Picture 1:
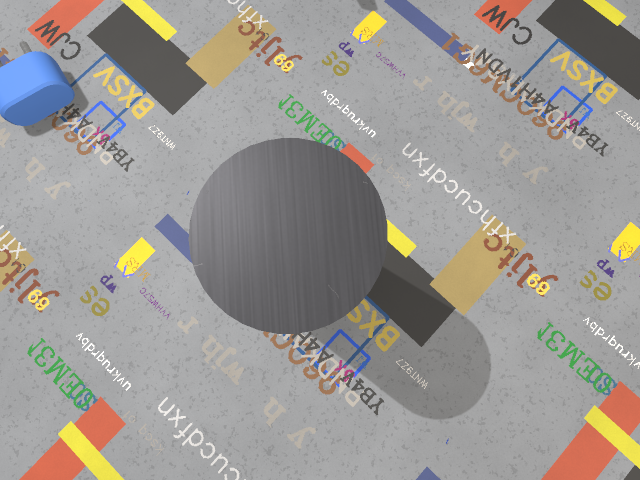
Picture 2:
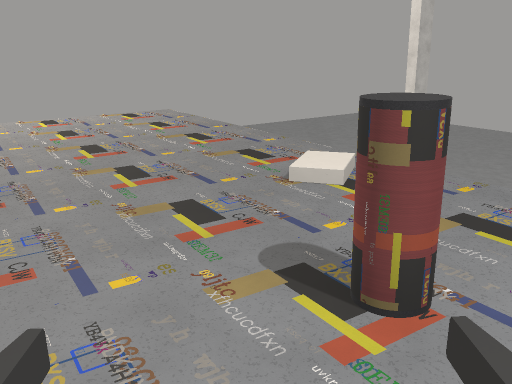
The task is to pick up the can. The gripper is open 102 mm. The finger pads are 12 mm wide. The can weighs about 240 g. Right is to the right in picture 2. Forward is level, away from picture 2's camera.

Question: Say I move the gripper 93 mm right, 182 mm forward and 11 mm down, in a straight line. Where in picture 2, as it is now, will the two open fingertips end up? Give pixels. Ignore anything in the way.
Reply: [320, 185] and [480, 181]

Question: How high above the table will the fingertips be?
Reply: 80 mm

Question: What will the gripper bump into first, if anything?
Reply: Nothing
